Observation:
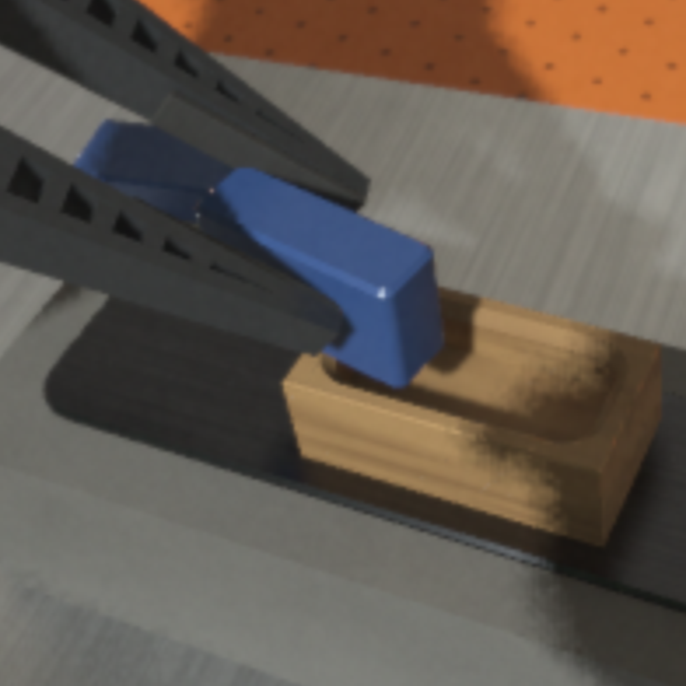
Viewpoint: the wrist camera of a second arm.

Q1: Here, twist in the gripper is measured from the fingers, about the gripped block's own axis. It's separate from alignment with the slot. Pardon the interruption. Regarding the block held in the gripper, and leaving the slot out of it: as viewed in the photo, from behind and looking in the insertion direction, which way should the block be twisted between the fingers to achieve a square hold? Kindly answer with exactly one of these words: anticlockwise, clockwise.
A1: anticlockwise
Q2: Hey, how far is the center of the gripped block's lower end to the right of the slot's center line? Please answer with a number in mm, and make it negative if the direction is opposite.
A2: -19.9
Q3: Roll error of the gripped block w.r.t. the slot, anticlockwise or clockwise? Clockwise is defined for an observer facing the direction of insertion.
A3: clockwise
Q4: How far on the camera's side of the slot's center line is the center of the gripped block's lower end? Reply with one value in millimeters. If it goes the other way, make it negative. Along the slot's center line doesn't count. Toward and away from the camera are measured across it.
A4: -11.4
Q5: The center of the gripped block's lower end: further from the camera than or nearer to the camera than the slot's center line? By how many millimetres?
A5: further, 11.4 mm
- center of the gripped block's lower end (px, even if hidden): (330, 322)
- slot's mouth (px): (472, 361)
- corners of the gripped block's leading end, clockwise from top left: (223, 301), (266, 261), (441, 344), (401, 388)
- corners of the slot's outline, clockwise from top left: (373, 289), (623, 355), (581, 441), (322, 368)
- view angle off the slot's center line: 42°
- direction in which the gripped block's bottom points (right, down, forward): [0.05, 0.68, 0.73]
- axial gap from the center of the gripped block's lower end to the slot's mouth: 1.9 mm
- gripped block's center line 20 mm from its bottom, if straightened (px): (308, 226)
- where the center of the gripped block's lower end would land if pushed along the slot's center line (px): (332, 330)
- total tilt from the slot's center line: 1°
